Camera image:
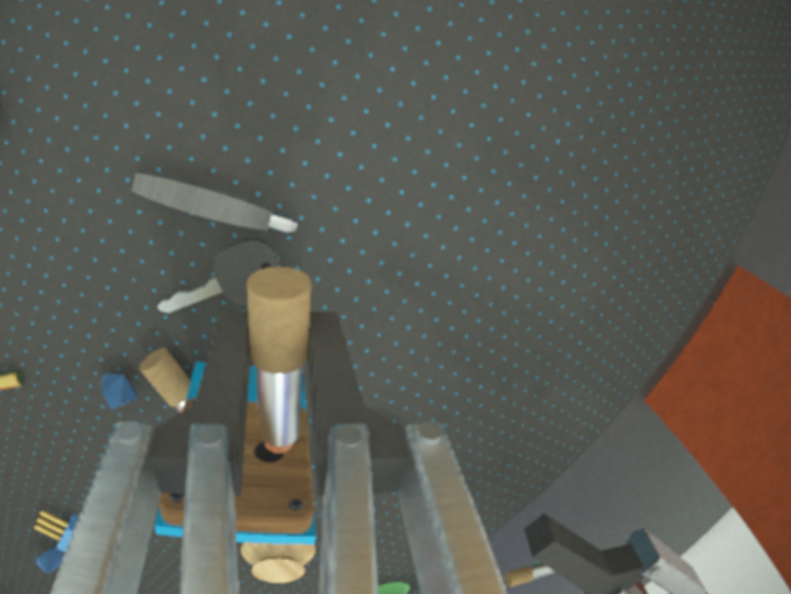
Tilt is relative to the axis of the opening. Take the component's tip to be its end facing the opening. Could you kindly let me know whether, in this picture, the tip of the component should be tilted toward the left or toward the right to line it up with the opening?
The tip should be tilted toward the left.
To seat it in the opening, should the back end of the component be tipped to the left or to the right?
right
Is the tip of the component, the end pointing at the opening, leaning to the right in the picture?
Yes
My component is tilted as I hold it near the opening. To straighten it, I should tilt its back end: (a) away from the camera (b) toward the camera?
a
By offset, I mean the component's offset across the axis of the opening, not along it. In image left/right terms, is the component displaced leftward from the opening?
No
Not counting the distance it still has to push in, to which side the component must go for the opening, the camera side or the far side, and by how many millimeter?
To the far side, 5 mm.
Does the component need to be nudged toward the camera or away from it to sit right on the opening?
Away from it
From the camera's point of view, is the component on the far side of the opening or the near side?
The near side
